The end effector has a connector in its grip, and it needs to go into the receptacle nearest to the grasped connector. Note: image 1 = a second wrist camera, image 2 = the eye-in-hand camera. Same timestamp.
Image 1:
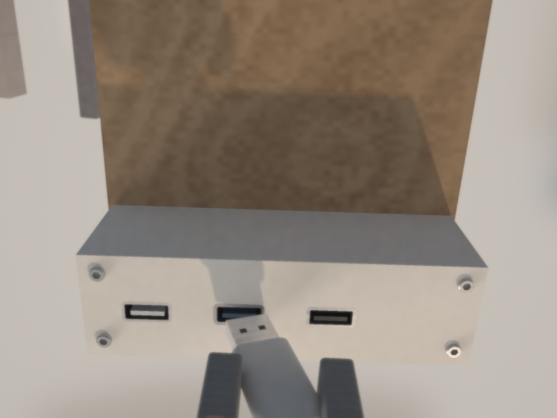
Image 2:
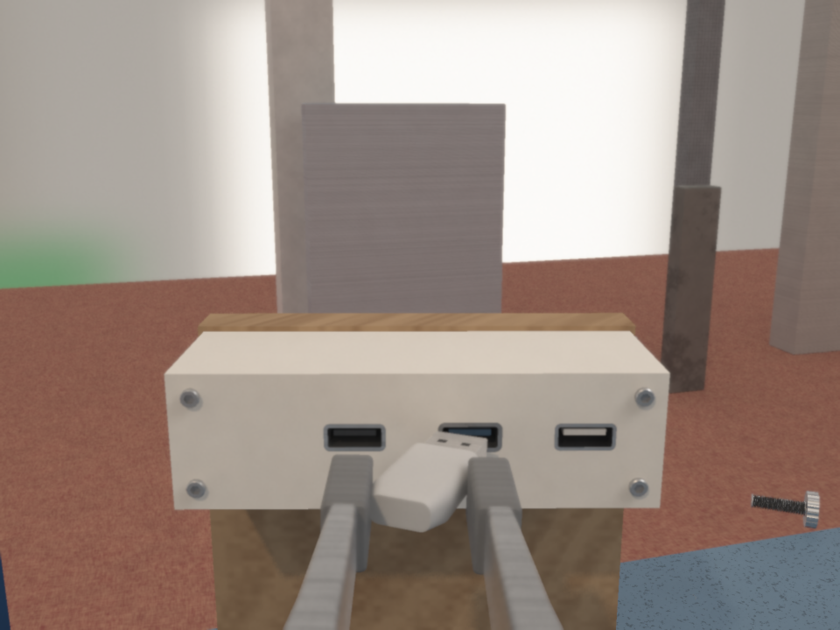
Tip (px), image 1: (246, 323)
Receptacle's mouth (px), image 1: (239, 314)
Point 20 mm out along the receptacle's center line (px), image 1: (233, 360)
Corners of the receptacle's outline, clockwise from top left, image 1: (216, 306), (261, 307), (261, 323), (216, 321)
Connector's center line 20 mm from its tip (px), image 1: (269, 371)
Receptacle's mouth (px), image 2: (470, 437)
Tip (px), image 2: (461, 444)
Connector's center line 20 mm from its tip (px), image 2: (432, 476)
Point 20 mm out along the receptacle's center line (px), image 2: (476, 475)
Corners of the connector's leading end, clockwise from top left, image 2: (436, 430), (487, 438), (486, 457), (435, 449)
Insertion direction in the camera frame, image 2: [-0.01, -0.24, 0.97]
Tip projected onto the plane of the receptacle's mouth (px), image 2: (460, 437)
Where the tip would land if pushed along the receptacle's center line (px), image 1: (247, 315)
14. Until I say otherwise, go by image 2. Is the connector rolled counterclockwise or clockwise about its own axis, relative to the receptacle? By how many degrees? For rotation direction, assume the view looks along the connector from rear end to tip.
1 degree clockwise
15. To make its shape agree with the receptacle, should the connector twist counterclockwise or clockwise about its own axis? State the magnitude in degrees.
1 degree counterclockwise
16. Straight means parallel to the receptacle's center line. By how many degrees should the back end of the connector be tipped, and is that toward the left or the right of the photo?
19°, toward the right.
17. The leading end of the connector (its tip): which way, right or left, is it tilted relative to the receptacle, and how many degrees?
Right, 19°
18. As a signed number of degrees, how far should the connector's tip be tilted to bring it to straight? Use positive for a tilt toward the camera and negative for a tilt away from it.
+7°
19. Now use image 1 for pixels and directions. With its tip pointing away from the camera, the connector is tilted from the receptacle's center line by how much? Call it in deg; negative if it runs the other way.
-2
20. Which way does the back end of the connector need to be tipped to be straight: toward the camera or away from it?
The back end needs to be tipped toward the camera.
